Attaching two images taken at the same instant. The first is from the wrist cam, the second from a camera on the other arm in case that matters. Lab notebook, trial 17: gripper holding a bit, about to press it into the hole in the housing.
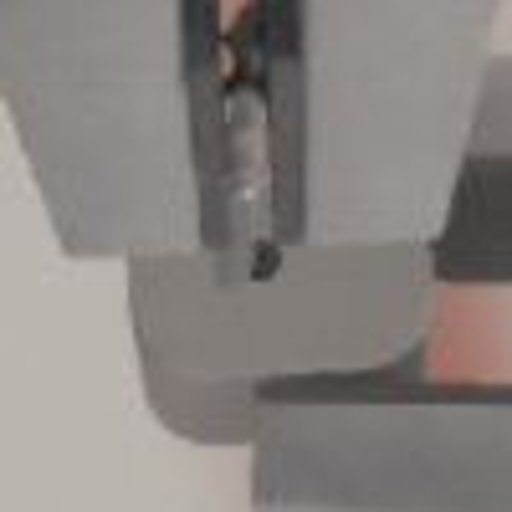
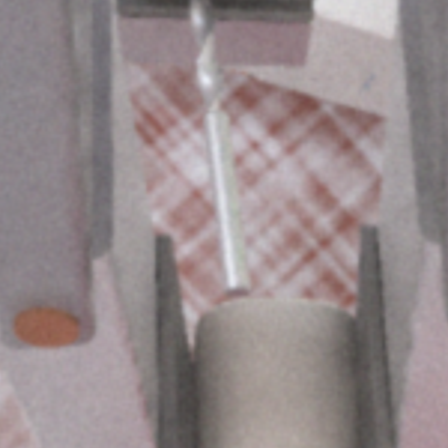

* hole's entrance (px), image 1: (255, 258)
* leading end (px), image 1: (231, 272)
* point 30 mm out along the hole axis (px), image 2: (273, 113)
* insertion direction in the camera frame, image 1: [-0.02, 0.34, 0.94]
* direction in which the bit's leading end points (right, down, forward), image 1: [-0.07, 0.25, 0.97]
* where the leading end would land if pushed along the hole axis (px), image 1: (235, 311)

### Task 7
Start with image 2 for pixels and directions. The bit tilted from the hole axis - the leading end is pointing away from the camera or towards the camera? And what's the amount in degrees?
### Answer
away, 3°
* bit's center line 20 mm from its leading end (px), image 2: (217, 131)
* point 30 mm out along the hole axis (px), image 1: (246, 88)

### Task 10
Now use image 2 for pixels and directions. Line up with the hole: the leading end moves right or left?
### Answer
right

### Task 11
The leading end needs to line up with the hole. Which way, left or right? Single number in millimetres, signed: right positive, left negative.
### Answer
4.7
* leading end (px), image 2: (238, 293)
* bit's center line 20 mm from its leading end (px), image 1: (236, 186)

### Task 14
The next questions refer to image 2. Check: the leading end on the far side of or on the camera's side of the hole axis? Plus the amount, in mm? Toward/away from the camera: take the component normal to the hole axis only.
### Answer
far side, 1.5 mm

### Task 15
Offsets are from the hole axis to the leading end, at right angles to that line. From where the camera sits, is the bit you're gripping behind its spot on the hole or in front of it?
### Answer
Behind
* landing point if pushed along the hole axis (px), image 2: (240, 360)
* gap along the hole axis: 8.1 mm

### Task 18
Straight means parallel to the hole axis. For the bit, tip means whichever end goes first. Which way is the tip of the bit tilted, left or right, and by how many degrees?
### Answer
Right, 5 degrees
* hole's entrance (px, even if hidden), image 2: (281, 353)
